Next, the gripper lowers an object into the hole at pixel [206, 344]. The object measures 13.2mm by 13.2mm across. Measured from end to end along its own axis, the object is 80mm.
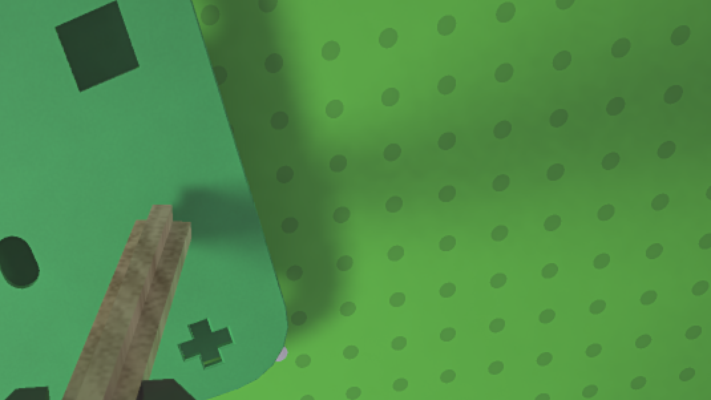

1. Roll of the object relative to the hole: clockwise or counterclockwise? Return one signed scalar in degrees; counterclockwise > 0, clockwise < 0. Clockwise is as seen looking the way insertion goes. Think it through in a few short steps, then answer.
Across its tip, its midline runs from (136, 227) to (191, 230)
Matched to the hole, that would run from (138, 235) to (189, 222)
So it's rolled about 18° clockwise
Answer: -18
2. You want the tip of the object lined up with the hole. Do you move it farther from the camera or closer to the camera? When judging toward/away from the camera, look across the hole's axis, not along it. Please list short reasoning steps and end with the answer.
Tip at (163, 229), hole at (206, 344)
Gap along the axis ≈ 7.3 mm
Pushed straight in, it lands at (161, 221)
Its miss has a component of 130.9 px closer to the camera
Scale that way ≈ 3.6 px/mm
Offset = 130.9 / 3.6 = 36.4 mm
Answer: Farther
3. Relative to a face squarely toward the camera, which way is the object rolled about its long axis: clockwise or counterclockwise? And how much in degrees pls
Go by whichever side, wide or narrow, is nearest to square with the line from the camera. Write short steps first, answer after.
Across its tip, its midline runs from (136, 227) to (191, 230)
Square to the camera, that would run from (137, 220) to (189, 238)
So it's rolled about 19° counterclockwise
Answer: 19° counterclockwise
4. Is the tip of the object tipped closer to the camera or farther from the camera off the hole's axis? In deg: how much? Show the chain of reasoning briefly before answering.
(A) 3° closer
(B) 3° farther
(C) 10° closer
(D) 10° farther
Tip at (163, 229)
50 mm back along its center line: (115, 365)
If it were straight, that would be at (186, 306)
The difference has a component of 43.4 px farther from the camera
At about 4.91 px/mm, that's 43.4 / 4.91 = 8.8 mm
Its back end leans asin(8.8 / 50) = 10° that way, so its tip points closer to the camera
Answer: C
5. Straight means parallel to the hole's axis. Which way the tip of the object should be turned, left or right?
It should be turned to the left.
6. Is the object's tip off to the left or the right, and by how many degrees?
The right, 19°
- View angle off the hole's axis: 26°
